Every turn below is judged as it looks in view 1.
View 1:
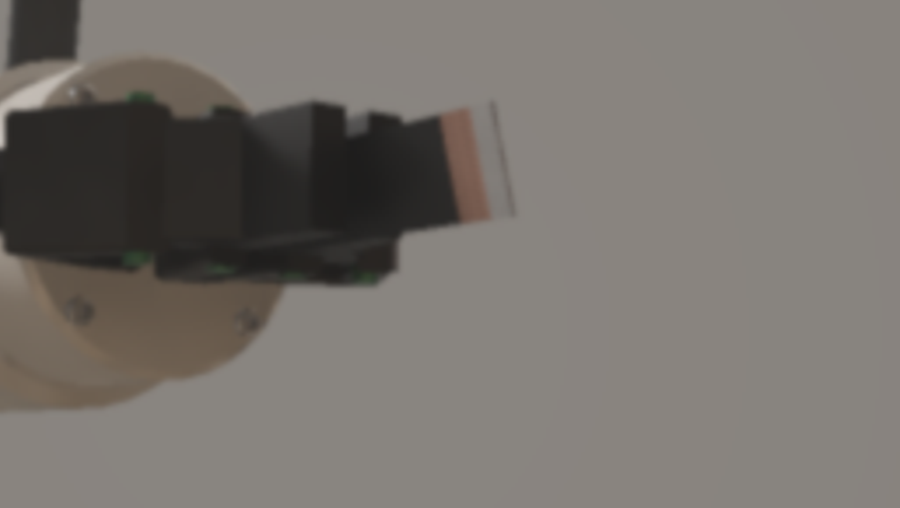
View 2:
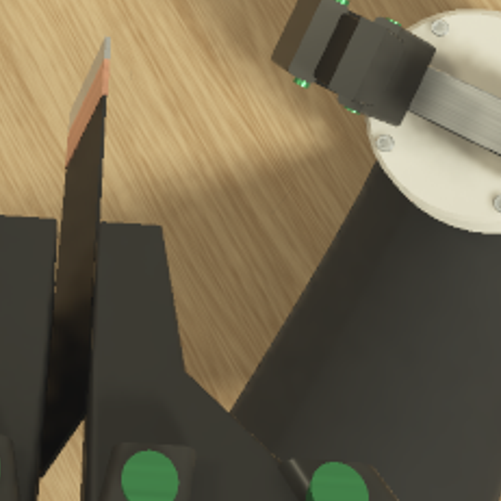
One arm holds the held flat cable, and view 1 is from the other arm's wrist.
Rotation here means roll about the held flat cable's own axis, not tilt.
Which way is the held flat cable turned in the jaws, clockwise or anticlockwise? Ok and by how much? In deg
Anticlockwise, 15 deg
